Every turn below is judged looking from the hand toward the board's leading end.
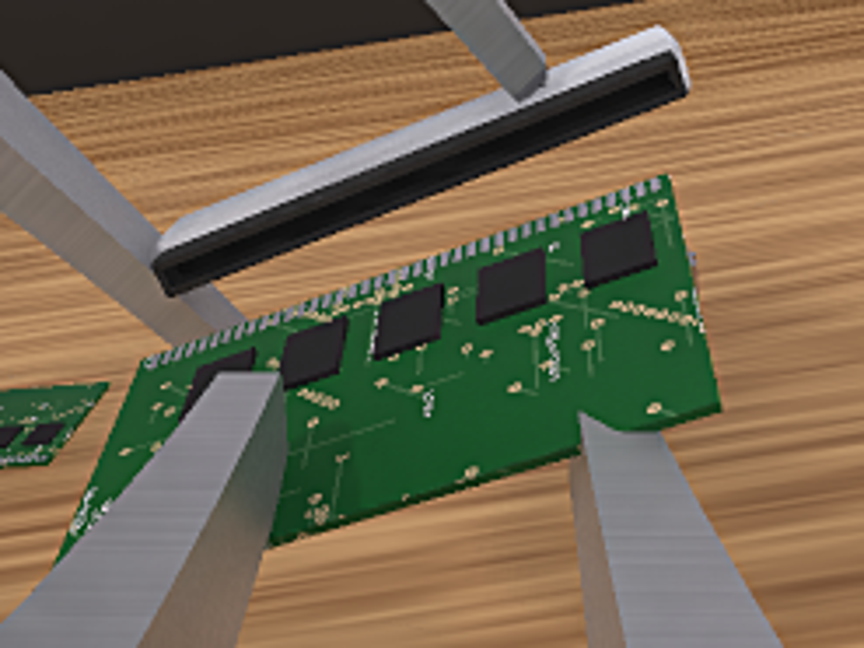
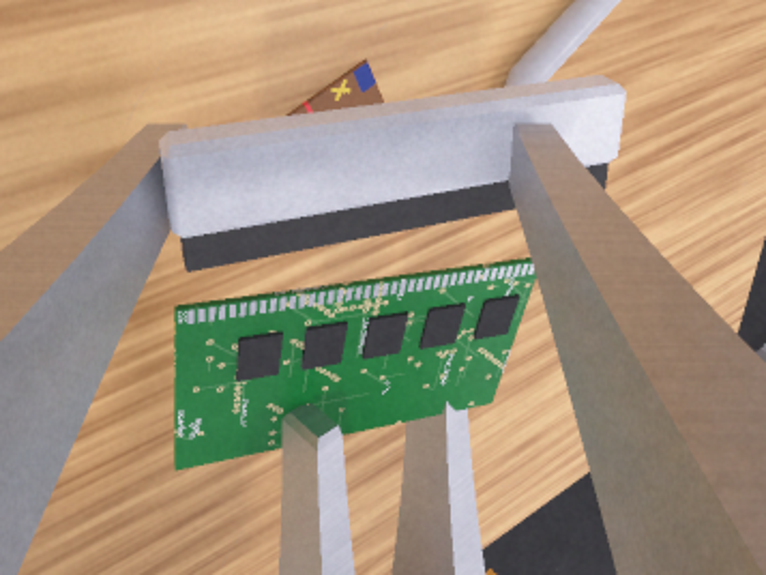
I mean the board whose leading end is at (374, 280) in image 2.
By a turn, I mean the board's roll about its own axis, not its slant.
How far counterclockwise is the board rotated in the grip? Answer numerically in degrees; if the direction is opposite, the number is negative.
22

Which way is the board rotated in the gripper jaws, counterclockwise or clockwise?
counterclockwise
